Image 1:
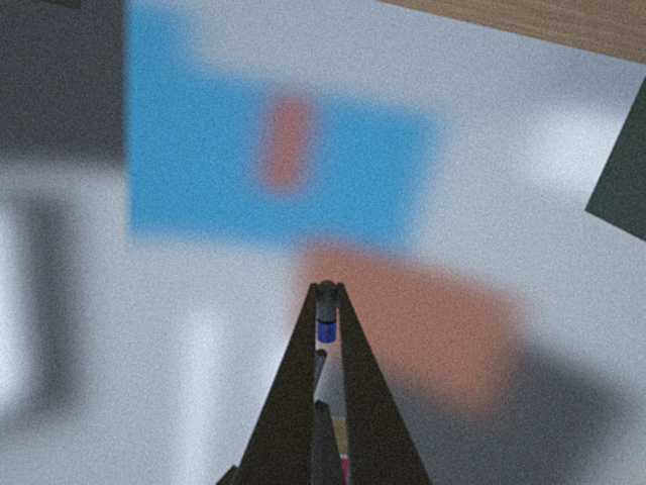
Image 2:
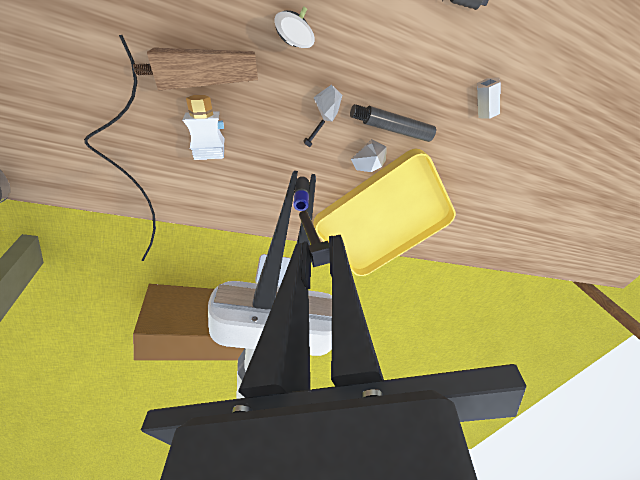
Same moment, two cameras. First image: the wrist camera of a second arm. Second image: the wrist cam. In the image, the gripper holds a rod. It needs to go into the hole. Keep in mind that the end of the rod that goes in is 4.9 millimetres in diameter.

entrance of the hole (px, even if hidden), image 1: (326, 338)
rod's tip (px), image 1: (322, 351)
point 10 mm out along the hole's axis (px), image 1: (326, 361)
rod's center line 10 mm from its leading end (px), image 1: (315, 370)
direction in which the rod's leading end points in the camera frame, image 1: [0.26, -0.88, -0.39]
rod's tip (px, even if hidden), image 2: (303, 213)
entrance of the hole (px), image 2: (300, 205)
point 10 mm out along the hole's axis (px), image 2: (300, 217)
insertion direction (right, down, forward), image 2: [-0.01, -0.68, 0.73]
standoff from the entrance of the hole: 4.9 mm
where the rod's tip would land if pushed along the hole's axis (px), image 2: (303, 208)
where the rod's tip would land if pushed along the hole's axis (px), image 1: (322, 340)
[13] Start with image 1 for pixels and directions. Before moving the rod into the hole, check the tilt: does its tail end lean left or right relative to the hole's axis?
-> left
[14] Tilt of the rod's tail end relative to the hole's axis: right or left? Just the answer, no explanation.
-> left
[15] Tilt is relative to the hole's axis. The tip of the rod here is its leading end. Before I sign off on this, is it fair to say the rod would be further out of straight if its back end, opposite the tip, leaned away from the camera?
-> Yes
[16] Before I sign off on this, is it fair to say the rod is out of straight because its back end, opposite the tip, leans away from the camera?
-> Yes
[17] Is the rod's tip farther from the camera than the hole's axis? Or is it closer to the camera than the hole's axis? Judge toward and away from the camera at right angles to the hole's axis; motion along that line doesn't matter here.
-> closer
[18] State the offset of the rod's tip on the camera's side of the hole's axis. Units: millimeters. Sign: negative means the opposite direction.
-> 1.4
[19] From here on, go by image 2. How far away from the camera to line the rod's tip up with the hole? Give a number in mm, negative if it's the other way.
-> -1.6
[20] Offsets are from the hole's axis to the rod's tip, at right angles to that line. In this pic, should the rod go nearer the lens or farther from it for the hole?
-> Nearer
